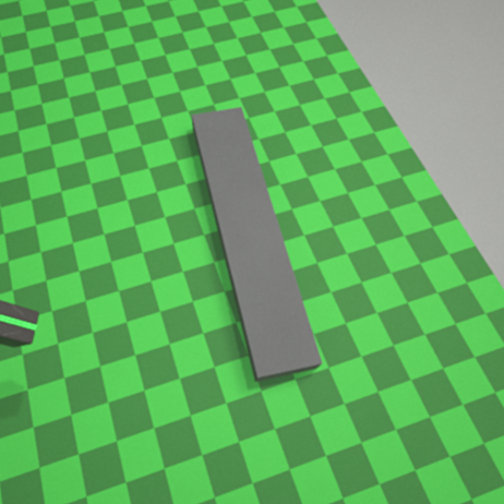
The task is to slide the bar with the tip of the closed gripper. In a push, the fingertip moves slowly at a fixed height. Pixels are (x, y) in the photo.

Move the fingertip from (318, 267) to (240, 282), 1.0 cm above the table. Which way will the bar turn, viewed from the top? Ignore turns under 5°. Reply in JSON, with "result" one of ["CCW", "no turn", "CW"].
{"result": "CW"}
